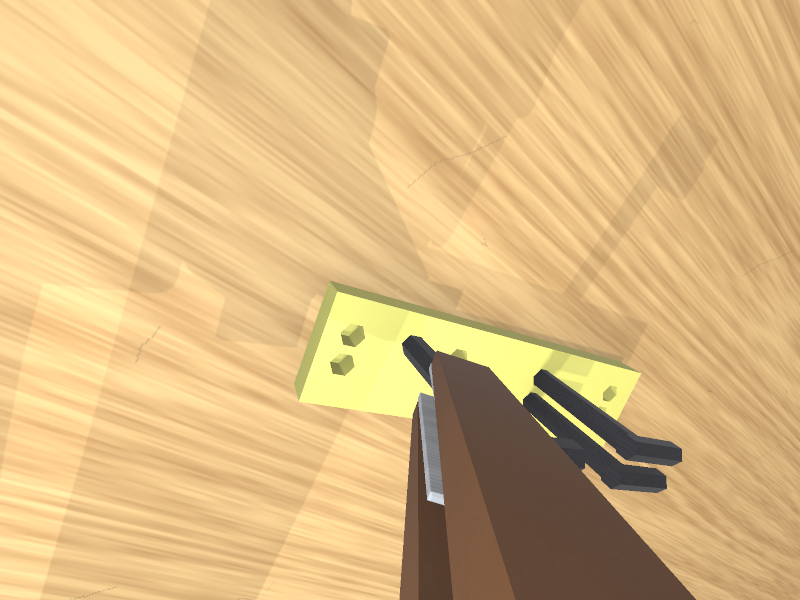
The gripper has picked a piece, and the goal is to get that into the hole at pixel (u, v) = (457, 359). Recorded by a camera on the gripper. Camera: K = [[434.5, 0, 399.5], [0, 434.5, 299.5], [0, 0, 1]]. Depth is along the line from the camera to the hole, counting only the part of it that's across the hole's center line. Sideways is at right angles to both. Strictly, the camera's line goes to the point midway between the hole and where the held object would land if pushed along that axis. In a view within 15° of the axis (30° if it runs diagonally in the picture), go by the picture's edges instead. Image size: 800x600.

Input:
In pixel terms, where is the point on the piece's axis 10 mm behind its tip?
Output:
x=424, y=358

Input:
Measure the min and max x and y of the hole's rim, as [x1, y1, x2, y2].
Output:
[448, 349, 467, 369]

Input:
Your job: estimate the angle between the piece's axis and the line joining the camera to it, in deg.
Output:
33°

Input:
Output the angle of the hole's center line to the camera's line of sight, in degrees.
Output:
39°

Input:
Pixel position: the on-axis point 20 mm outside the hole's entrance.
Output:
x=486, y=386

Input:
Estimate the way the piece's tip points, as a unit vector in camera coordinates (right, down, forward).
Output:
[-0.34, -0.32, 0.88]

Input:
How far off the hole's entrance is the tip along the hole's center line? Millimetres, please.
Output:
7.4 mm

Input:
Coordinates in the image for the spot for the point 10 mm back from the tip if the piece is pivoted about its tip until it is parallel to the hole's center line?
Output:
x=424, y=358

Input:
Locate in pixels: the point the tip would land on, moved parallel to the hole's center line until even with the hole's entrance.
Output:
x=403, y=335

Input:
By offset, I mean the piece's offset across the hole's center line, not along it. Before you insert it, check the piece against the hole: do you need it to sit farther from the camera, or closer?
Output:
Farther

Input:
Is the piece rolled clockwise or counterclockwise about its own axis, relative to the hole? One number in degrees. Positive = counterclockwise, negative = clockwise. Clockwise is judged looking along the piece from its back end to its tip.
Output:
+2

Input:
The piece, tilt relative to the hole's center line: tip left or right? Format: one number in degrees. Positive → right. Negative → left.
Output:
0

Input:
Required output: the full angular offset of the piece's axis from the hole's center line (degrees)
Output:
0°
